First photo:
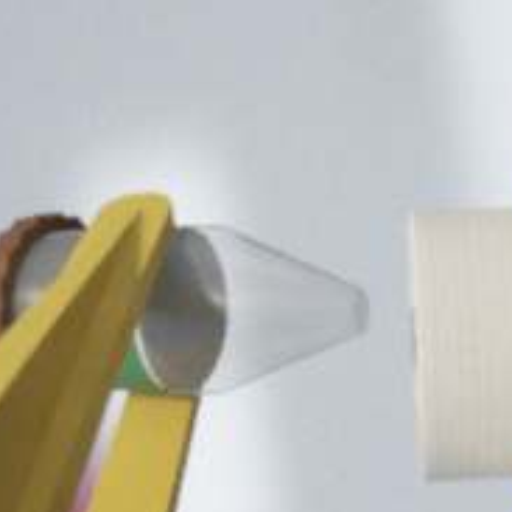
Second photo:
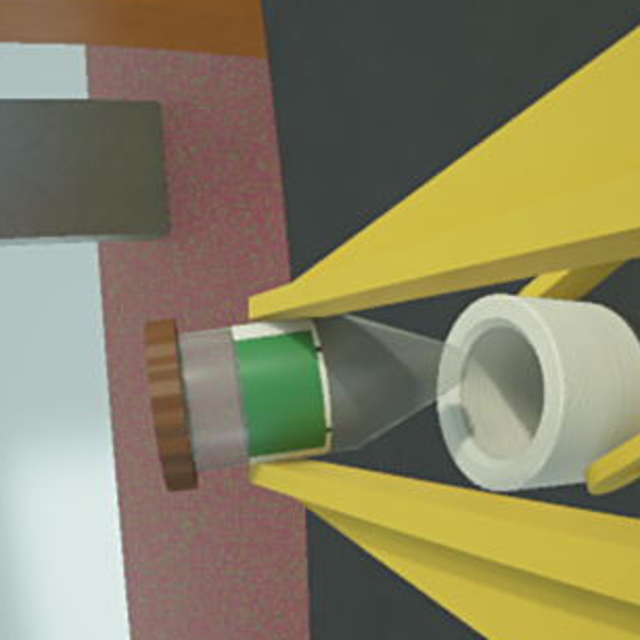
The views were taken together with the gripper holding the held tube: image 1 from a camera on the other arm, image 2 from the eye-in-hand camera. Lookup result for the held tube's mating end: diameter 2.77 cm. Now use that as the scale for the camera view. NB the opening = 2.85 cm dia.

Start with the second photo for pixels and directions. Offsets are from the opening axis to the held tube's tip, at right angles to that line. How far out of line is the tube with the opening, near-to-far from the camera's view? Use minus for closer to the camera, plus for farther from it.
+1.3 mm
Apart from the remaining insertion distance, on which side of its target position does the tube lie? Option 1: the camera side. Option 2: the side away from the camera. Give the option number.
2
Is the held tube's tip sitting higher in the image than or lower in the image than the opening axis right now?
Higher
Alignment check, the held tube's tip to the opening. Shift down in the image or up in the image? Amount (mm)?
Down, 6.0 mm
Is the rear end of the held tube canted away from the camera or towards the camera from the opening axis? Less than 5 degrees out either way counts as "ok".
Away
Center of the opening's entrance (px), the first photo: (414, 346)
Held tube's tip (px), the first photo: (361, 311)
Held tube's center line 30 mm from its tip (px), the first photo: (193, 309)
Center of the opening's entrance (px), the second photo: (493, 393)
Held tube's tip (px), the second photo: (461, 364)
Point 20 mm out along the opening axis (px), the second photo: (418, 393)
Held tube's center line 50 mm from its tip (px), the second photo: (225, 397)
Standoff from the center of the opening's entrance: 7.9 mm
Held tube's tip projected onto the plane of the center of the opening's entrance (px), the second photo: (489, 364)
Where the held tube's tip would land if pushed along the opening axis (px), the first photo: (413, 308)
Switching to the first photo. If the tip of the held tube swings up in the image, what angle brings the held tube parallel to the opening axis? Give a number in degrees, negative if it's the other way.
+3
